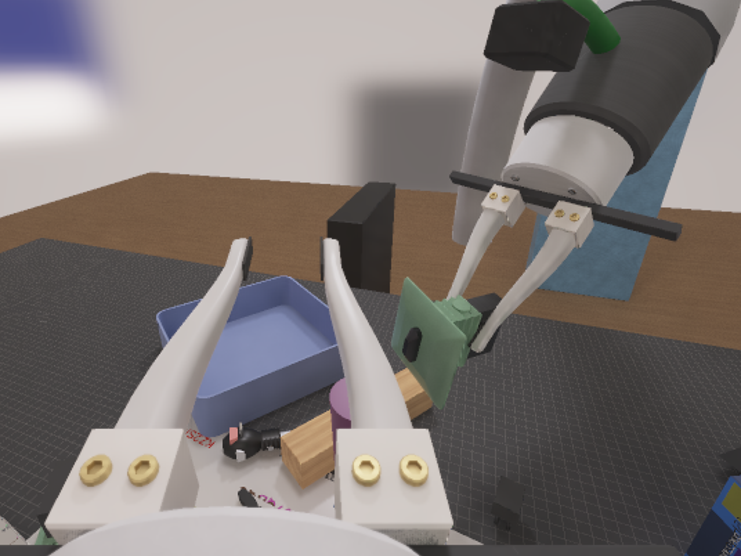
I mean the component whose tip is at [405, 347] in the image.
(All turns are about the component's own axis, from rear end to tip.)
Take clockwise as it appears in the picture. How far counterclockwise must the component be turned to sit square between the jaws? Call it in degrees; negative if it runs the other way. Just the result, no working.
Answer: +7

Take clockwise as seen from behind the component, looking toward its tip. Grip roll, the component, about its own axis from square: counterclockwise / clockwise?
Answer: Counterclockwise

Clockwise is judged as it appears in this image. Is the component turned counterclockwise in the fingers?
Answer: No
